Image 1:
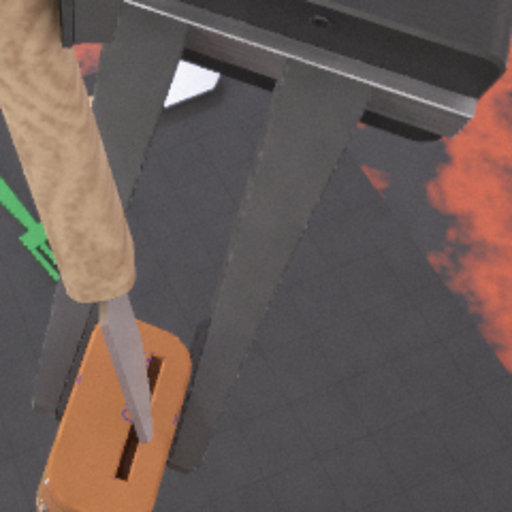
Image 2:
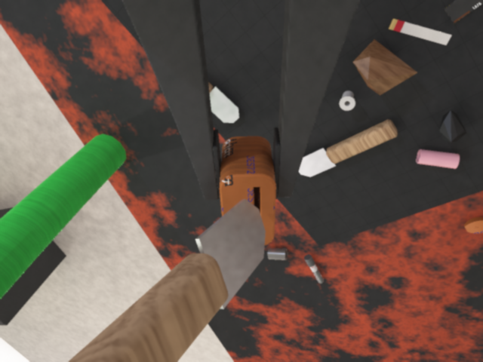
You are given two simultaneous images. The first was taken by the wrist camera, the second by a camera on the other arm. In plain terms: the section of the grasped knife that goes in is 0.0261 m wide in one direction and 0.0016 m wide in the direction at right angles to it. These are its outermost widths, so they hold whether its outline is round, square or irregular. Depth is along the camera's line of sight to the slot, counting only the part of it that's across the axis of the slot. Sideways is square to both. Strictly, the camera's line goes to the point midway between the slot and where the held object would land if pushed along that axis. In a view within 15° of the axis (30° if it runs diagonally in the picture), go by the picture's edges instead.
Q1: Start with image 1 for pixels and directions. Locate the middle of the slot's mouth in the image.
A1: [140, 415]
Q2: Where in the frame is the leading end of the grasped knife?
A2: [149, 415]
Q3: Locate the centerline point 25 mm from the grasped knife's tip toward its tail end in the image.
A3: [122, 331]
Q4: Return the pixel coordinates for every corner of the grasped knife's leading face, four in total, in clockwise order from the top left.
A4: [146, 395], [150, 395], [153, 436], [149, 436]
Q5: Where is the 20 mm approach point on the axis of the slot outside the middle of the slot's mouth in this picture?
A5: [156, 386]
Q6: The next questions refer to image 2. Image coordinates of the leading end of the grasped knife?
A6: [261, 220]
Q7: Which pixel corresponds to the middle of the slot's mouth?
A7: [257, 212]
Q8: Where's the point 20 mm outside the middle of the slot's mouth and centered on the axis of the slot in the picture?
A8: [259, 248]
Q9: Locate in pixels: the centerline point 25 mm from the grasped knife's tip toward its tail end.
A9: [232, 250]
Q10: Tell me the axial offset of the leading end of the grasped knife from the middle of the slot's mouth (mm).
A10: 4.2
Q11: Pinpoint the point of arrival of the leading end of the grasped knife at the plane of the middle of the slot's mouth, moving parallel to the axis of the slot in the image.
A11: [260, 213]
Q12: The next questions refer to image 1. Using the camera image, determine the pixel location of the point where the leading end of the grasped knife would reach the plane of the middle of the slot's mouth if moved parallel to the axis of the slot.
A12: [146, 421]
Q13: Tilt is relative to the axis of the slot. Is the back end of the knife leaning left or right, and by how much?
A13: Left, 30°
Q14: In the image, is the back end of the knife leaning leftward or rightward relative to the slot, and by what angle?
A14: Leftward, 30°
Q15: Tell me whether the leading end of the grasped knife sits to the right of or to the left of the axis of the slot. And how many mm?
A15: 1.7 mm right
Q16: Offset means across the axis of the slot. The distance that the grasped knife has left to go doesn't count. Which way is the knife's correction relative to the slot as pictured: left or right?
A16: Left
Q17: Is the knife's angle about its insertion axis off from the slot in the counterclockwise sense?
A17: Yes.
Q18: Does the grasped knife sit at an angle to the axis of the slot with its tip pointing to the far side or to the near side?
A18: near side
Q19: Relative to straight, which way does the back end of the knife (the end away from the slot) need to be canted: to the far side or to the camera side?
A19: Camera side
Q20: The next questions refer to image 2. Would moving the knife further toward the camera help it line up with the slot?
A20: Yes
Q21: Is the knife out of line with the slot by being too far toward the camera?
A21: No
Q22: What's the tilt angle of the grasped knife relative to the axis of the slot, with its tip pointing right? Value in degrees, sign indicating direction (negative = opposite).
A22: +26
